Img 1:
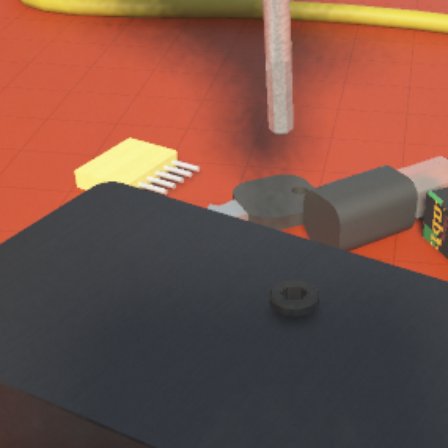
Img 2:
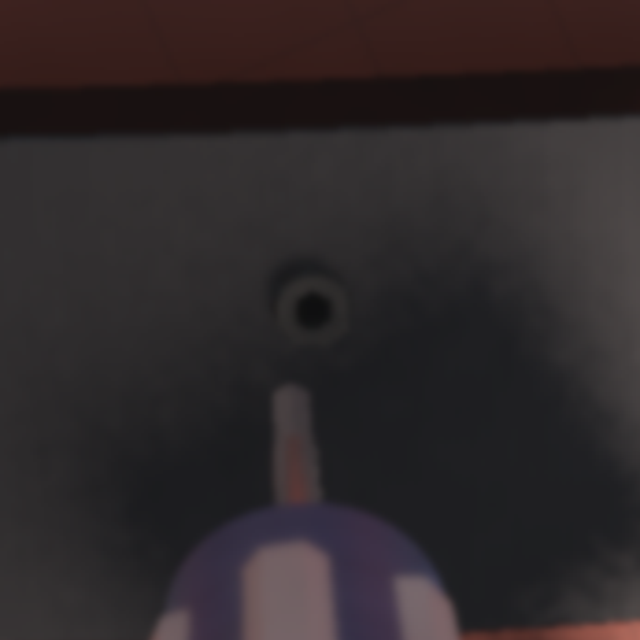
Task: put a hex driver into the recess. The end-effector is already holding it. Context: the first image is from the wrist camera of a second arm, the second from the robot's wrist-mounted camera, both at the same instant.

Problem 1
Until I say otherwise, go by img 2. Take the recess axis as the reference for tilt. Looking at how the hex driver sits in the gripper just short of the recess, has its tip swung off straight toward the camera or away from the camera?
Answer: Its tip has swung 5° toward the camera.
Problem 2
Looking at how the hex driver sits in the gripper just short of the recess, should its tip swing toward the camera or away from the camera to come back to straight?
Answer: Its tip should swing 5° away from the camera.
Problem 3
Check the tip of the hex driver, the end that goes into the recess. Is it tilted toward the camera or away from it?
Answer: Toward the camera
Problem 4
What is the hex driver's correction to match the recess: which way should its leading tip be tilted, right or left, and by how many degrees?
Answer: Right, 2 degrees
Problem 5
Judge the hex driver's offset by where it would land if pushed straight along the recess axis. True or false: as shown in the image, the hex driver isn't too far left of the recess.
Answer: False
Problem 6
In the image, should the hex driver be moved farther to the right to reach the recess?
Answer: Yes
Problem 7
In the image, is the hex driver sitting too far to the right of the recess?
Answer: No
